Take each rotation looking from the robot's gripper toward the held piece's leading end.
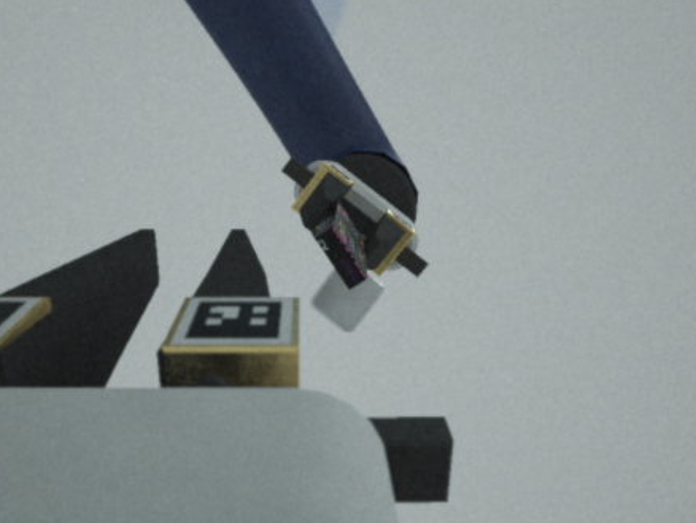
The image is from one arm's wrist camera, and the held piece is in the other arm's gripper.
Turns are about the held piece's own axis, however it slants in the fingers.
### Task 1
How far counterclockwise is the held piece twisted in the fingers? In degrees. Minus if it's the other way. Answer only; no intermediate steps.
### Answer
19.5
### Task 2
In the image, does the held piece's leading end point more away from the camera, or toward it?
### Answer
toward
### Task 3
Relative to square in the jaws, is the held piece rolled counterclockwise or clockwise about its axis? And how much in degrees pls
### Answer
counterclockwise, 19.5 degrees
